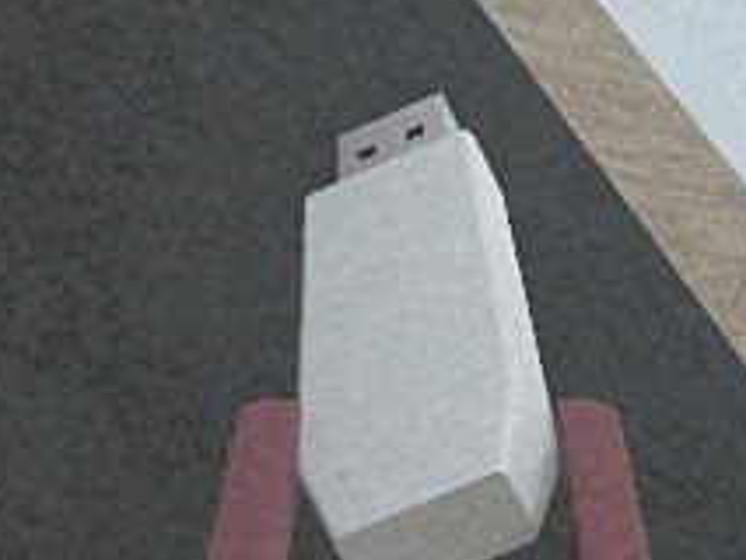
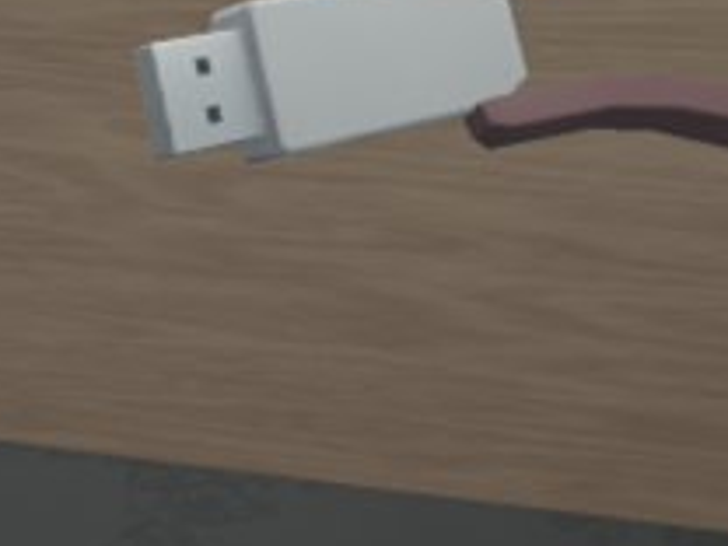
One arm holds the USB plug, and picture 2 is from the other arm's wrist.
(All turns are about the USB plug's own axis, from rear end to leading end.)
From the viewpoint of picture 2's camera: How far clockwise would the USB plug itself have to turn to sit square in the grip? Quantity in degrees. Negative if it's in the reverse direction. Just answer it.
-23.8
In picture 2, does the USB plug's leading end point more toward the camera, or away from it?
Toward
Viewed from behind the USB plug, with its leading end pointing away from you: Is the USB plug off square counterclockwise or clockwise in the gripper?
Counterclockwise
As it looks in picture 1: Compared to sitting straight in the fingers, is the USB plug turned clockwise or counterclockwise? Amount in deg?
23.8 degrees counterclockwise
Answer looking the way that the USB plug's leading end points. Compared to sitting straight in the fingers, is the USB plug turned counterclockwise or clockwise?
Counterclockwise
